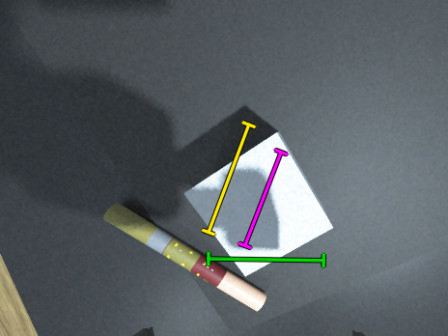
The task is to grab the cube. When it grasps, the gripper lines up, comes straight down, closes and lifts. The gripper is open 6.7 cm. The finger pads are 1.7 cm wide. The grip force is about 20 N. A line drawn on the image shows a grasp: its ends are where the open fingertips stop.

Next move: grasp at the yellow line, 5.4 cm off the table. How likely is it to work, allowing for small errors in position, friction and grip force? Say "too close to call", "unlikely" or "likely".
unlikely
